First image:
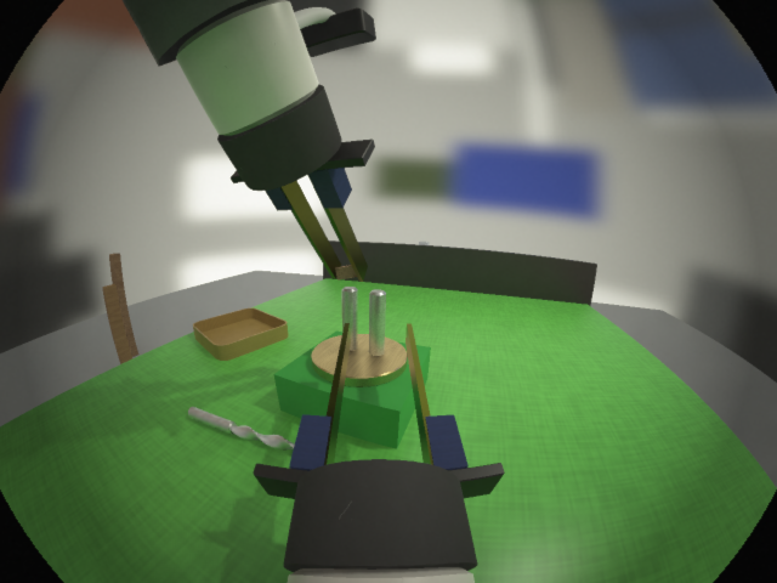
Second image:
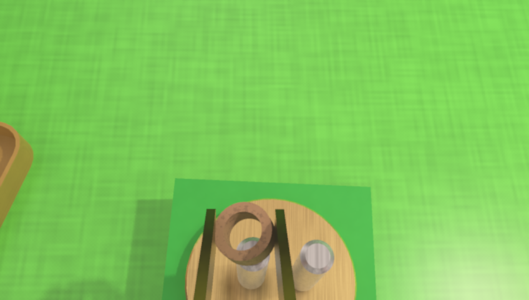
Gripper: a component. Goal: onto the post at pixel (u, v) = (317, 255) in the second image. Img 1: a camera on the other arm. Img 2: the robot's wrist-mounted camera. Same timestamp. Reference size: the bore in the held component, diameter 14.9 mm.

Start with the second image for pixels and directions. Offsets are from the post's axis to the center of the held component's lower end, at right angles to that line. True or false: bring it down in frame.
True

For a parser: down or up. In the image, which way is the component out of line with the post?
up

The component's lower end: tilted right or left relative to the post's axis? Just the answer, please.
right

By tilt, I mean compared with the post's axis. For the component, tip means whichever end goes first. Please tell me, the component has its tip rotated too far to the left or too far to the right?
Too far to the right.
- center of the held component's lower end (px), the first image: (349,277)
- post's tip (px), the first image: (377,291)
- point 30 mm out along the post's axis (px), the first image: (378,255)
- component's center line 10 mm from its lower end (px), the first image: (347,266)
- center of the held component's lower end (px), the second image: (248,237)
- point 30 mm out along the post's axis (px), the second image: (329,239)
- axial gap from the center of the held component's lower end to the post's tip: 0.85 cm
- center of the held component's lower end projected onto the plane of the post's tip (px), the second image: (247,241)
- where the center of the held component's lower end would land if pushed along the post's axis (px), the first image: (349,286)

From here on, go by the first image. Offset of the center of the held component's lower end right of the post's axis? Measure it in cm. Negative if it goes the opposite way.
-2.44

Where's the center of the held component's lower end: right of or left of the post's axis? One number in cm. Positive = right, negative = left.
-2.44

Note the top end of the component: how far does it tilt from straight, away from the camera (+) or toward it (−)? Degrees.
5.6°

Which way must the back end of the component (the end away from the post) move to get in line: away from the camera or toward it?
Toward it
